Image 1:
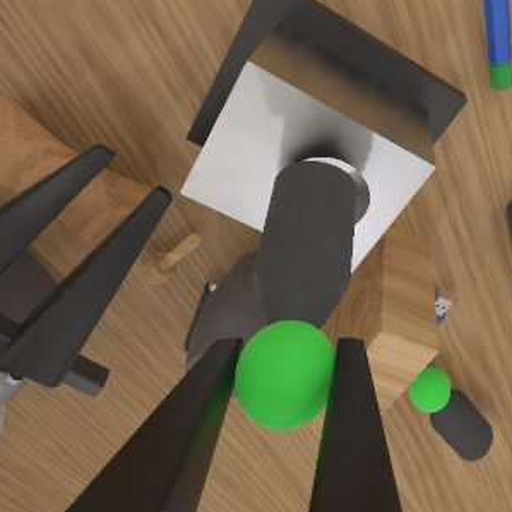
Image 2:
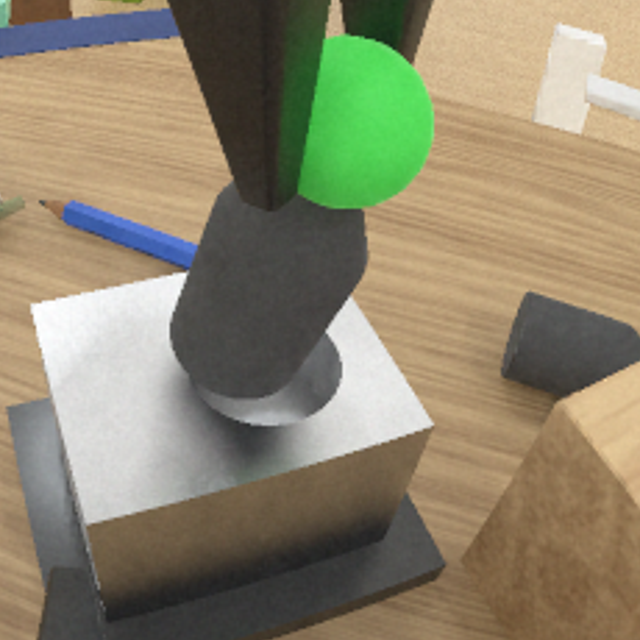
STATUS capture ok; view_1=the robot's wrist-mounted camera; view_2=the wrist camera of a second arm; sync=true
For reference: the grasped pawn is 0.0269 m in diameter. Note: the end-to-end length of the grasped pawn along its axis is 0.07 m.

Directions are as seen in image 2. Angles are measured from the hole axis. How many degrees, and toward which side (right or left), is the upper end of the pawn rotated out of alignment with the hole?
13.7° to the right
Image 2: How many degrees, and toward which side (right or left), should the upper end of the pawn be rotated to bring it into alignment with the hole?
13.7° to the left
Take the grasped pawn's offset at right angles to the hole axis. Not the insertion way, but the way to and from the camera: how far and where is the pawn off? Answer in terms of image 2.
1.8 mm too far from the camera
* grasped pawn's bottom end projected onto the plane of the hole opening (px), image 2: (235, 352)
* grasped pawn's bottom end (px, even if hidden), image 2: (236, 339)
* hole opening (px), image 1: (324, 196)
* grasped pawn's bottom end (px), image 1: (316, 187)
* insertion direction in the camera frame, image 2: [0.03, 0.72, 0.69]
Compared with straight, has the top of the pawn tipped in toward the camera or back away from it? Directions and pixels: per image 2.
It has tipped 9.5 degrees in toward the camera.
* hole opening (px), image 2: (265, 362)
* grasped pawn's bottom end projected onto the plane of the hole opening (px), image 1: (318, 181)
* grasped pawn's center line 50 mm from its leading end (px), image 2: (327, 162)
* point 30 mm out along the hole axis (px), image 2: (278, 245)
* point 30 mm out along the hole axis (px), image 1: (311, 256)
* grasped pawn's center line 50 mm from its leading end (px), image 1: (292, 339)
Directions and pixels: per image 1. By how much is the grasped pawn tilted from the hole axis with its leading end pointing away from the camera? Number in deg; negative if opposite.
-16.2
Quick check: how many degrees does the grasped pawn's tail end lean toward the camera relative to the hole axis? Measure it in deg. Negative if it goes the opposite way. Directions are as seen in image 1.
-16.2
